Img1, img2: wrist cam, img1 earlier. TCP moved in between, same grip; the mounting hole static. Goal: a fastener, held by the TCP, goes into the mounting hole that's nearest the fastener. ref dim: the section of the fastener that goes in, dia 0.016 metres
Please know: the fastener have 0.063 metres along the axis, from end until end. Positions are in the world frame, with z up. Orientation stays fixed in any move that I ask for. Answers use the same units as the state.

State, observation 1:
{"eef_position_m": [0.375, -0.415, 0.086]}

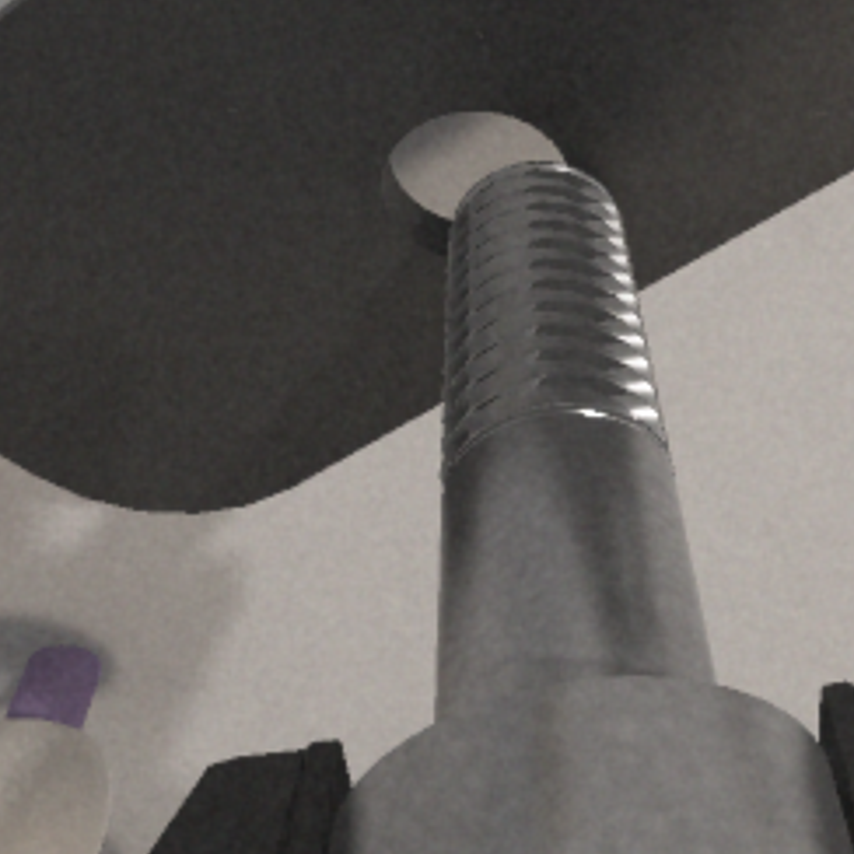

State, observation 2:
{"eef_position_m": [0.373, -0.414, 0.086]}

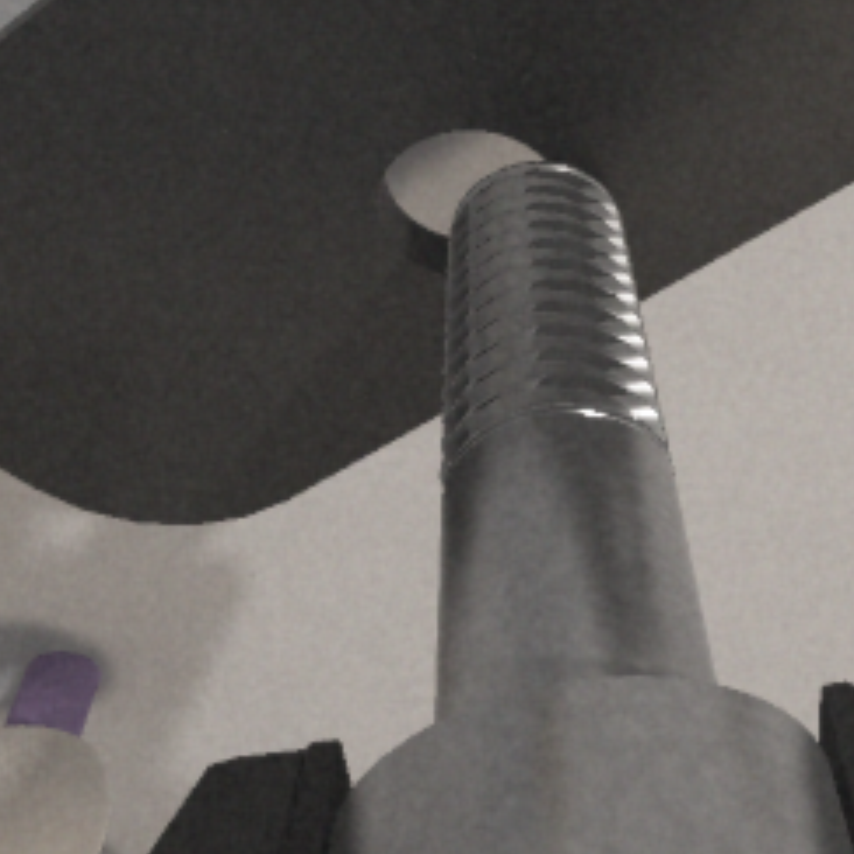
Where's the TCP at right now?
[0.373, -0.414, 0.086]
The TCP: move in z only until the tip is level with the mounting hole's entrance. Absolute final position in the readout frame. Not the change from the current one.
[0.373, -0.414, 0.084]
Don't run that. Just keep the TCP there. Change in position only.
[0.000, 0.000, 0.000]
